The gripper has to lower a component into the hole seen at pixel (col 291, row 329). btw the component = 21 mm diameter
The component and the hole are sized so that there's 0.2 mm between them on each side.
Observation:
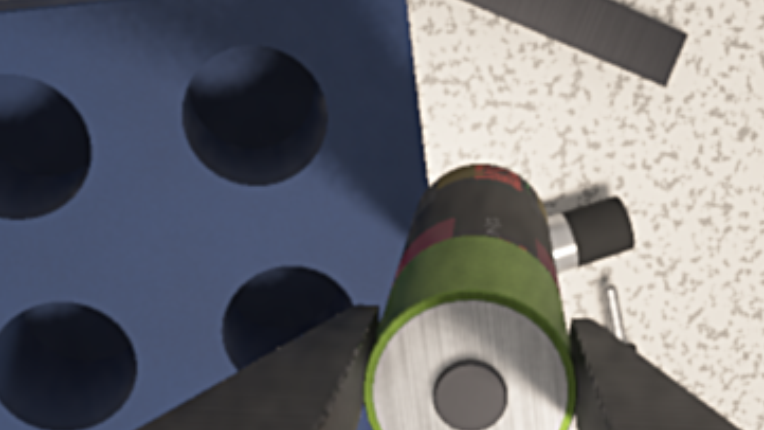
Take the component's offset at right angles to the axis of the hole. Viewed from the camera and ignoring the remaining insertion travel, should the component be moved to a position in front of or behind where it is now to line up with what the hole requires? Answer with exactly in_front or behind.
behind
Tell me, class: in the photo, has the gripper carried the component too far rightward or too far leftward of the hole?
It has carried it too far rightward.
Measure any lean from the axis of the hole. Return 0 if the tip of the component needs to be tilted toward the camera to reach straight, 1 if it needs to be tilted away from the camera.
0
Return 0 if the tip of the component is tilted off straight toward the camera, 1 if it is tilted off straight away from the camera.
1
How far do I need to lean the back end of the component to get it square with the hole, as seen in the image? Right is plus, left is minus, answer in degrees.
11°
